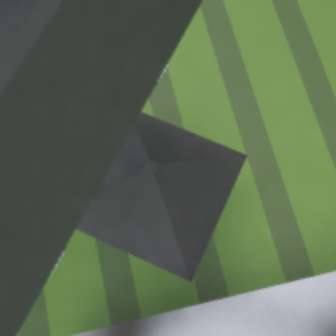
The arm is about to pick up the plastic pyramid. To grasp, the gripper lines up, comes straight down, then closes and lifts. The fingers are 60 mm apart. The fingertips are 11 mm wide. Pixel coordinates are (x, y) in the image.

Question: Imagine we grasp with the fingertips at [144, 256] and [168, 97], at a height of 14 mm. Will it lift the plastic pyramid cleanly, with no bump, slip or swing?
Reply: No
